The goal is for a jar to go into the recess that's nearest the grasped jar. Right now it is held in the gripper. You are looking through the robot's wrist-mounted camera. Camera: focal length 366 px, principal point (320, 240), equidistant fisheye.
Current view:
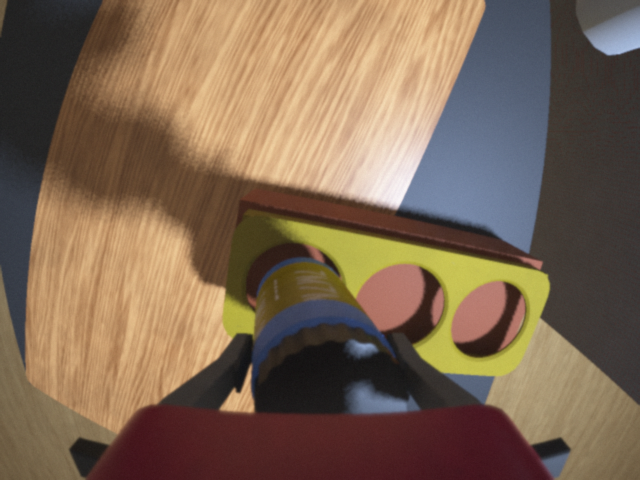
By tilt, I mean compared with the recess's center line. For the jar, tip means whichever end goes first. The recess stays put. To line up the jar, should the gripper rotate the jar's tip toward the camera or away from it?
Rotate the tip 6° toward the camera.

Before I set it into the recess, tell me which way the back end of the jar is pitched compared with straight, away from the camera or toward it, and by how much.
Toward the camera by 6°

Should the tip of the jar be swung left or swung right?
It should be swung right.

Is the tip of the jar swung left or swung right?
It's swung left.

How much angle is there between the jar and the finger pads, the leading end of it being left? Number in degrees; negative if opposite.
+8

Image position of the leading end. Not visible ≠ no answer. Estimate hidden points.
(300, 299)

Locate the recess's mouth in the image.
(293, 291)

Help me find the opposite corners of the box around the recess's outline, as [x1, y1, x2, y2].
[244, 243, 342, 334]

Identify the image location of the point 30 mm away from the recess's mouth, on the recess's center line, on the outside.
(290, 314)

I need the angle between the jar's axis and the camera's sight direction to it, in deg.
19°

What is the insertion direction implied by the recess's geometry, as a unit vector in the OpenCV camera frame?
[-0.02, -0.25, 0.97]

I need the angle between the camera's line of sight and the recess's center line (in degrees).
23°

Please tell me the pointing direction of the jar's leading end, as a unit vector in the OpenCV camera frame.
[-0.14, -0.16, 0.98]

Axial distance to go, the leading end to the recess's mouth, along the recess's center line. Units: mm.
10.7 mm

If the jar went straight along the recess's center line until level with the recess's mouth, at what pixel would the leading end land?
(301, 292)

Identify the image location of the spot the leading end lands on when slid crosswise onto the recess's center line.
(292, 299)
